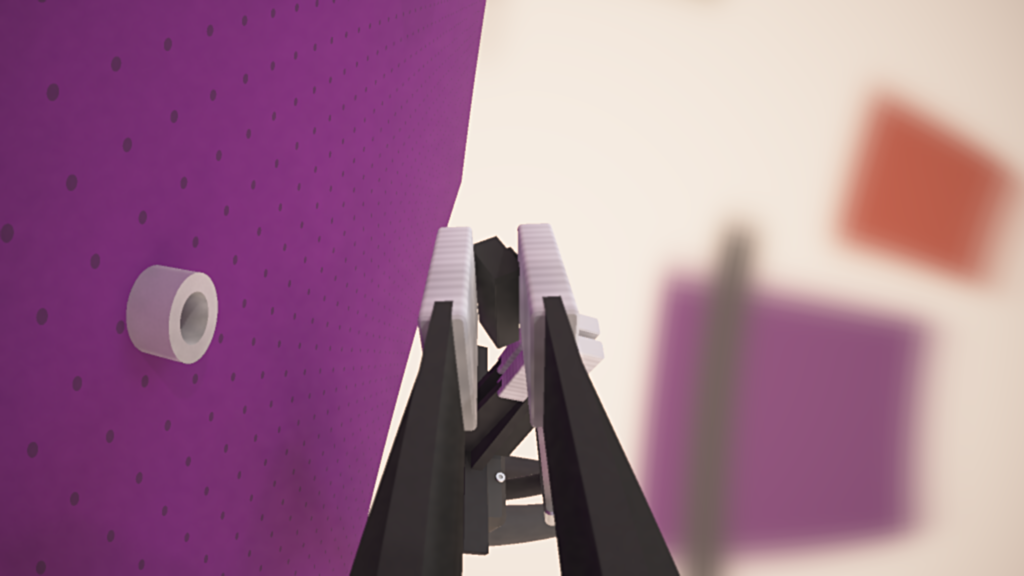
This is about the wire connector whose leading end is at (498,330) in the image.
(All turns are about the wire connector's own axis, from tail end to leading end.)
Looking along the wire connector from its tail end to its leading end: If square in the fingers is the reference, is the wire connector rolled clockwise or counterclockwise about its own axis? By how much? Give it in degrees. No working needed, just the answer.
counterclockwise, 26°
